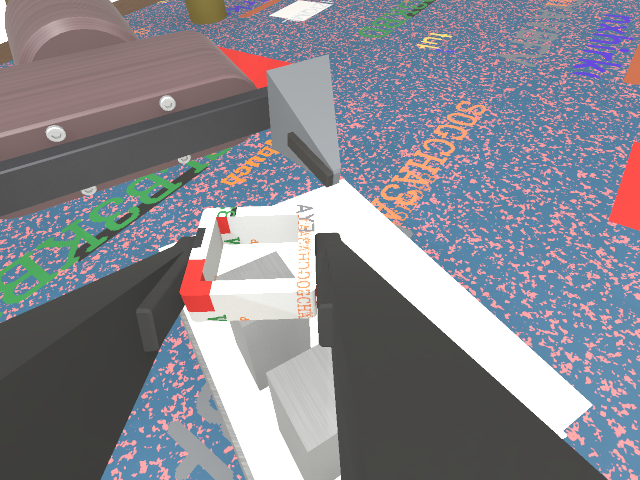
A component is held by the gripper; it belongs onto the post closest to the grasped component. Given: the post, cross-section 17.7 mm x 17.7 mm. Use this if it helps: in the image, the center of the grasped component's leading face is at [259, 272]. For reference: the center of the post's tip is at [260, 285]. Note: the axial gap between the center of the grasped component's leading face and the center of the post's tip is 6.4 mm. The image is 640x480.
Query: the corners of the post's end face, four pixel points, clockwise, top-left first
[215, 276], [276, 250], [308, 295], [241, 327]

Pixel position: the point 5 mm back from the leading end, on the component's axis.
[256, 258]

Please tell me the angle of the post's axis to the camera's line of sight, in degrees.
39°

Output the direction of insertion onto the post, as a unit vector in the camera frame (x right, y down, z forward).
[0.02, 0.70, 0.71]

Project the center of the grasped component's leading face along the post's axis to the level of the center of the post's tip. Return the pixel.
[262, 289]

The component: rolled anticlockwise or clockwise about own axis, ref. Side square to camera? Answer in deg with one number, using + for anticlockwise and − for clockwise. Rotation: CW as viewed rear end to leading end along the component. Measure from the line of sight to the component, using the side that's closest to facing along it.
-13

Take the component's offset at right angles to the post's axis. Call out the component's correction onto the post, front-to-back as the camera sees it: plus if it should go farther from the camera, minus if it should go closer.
+1.1 mm

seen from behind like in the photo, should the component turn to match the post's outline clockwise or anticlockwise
anticlockwise

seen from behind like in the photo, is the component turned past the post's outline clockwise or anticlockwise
clockwise

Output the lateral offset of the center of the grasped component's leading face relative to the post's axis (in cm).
0.11 cm
